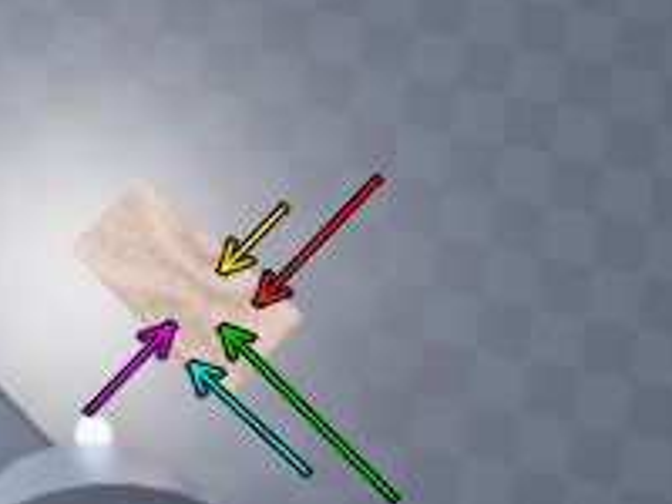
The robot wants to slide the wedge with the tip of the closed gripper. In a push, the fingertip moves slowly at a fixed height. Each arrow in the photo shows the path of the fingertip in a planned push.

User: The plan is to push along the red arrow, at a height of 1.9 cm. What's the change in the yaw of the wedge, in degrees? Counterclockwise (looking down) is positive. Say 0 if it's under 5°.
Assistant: -17
